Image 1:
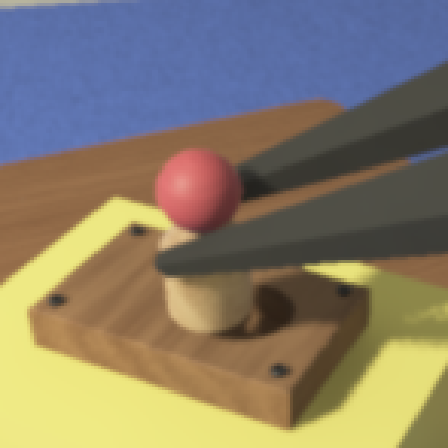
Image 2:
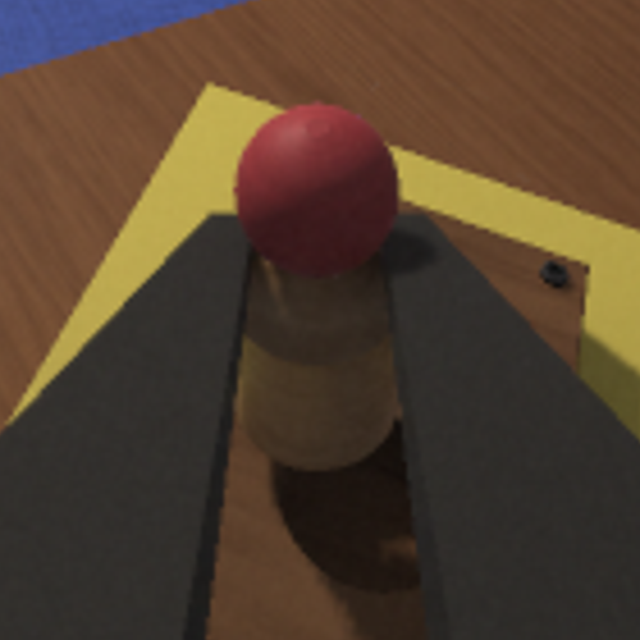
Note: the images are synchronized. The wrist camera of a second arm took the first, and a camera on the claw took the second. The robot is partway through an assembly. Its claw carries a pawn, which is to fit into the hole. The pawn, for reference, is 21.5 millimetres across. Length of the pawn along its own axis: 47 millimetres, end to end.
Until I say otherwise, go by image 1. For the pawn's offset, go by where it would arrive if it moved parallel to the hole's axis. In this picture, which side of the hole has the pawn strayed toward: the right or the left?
It has strayed toward the left.

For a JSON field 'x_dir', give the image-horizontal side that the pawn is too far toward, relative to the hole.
left

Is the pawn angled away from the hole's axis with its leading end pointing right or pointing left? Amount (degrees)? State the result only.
right, 1.3 deg

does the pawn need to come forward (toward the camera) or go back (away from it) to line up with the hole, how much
back, 6.3 mm

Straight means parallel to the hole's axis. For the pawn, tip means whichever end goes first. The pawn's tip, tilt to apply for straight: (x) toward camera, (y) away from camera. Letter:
x

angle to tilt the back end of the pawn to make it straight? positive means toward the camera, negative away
-10.2°
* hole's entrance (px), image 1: (248, 310)
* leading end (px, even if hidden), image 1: (210, 302)
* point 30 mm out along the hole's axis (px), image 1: (244, 213)
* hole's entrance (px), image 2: (371, 494)
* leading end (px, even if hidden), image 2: (317, 394)
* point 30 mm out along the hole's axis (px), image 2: (421, 336)
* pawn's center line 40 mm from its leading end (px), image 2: (317, 170)
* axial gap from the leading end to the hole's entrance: 7.9 mm
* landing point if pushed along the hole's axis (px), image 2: (306, 433)
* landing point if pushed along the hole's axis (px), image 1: (212, 326)

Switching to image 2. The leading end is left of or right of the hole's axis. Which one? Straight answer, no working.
left

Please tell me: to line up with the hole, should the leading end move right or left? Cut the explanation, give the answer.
right
